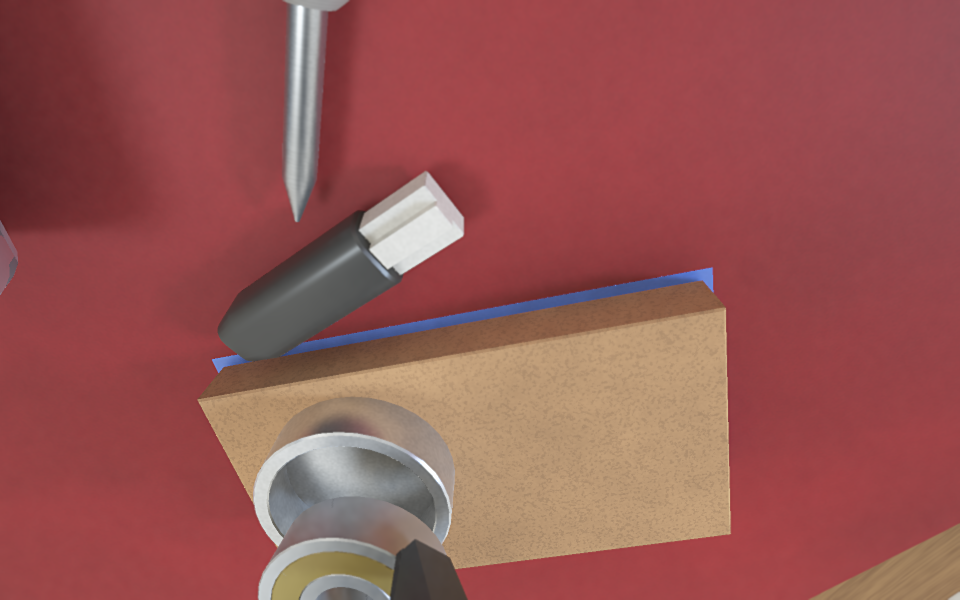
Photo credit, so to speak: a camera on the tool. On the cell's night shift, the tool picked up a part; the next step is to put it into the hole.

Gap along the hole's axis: 8.3 mm

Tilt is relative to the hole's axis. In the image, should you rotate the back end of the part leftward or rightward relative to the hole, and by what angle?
Rightward, 6°

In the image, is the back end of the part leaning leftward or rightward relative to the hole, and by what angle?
Leftward, 6°
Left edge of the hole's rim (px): (268, 493)

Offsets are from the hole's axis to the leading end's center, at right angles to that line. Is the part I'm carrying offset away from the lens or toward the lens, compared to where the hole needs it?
It's offset away from the lens.

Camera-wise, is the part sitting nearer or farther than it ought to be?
farther
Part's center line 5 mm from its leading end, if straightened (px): (360, 589)
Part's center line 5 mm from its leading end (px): (358, 587)
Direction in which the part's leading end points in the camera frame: [0.10, -0.34, 0.94]
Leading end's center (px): (366, 566)
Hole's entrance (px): (352, 512)
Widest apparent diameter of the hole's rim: 168 px
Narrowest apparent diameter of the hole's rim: 119 px

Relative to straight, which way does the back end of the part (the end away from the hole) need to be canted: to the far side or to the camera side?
Far side
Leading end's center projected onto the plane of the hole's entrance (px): (374, 532)
